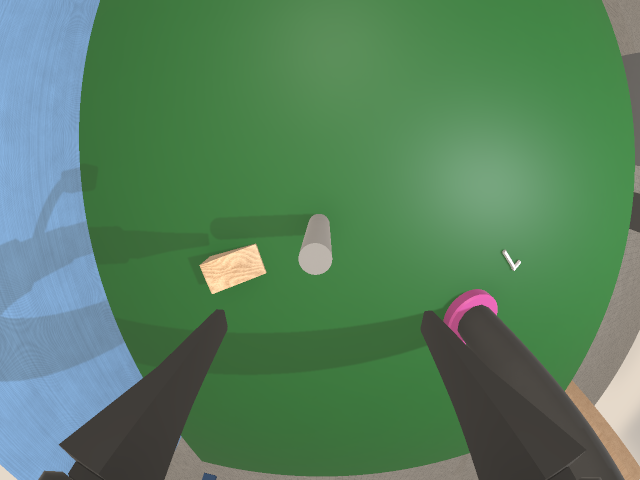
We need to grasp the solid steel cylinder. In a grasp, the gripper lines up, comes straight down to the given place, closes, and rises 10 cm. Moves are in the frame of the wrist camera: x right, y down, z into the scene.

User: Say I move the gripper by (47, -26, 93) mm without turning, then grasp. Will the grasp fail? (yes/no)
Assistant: yes
